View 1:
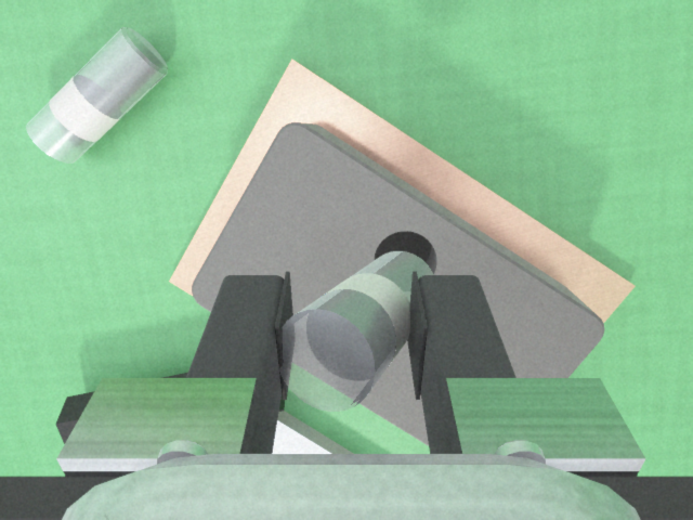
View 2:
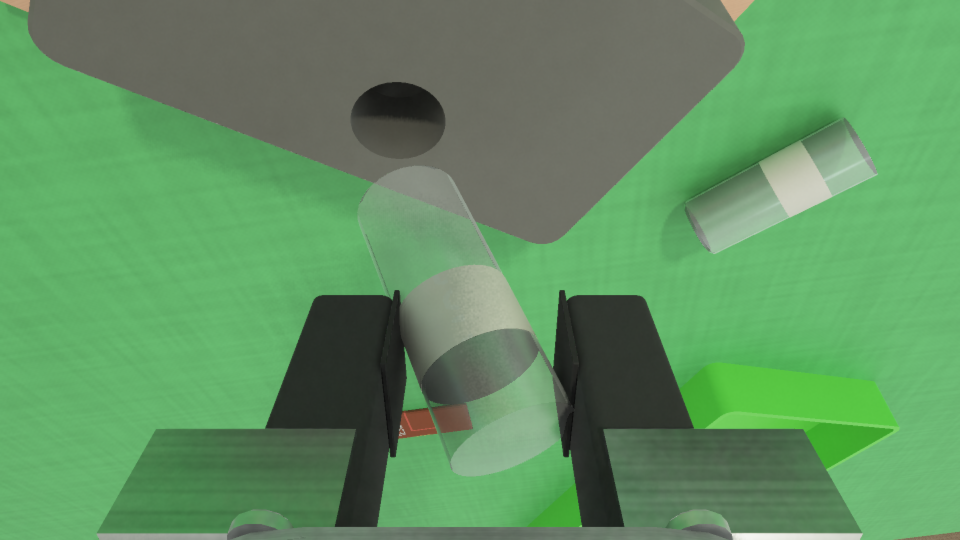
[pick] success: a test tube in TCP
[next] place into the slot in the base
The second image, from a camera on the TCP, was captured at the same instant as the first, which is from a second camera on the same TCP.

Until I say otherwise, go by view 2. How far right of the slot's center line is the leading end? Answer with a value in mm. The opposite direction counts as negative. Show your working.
Leading end at (406,202), slot at (398,122)
Gap along the axis ≈ 23.1 mm
Pushed straight in, it lands at (405,121)
Its miss has a component of 6.6 px right
Scale that way ≈ 5.04 px/mm
Offset = 6.6 / 5.04 = 1.3 mm
So: 1.3
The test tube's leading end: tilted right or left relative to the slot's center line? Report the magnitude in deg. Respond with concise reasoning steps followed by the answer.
Leading end at (406,202)
30 mm back along its center line: (466,336)
If it were straight, that would be at (409,345)
The difference has a component of 57.8 px right
At about 6.71 px/mm, that's 57.8 / 6.71 = 8.6 mm
Its back end leans asin(8.6 / 30) = 17° that way, so its leading end points left
So: left, 17 deg
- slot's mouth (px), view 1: (405,261)
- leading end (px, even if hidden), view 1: (401,285)
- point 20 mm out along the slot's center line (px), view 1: (406,281)
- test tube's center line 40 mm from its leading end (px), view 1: (341,343)
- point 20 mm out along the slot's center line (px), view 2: (399,191)
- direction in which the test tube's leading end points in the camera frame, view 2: [-0.37, -0.73, 0.58]
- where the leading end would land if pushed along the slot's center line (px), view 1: (400,262)
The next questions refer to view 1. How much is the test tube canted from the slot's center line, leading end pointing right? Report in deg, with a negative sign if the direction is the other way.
17
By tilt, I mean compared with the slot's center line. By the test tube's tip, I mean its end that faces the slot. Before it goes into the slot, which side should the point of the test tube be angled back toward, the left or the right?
It should be angled back toward the left.
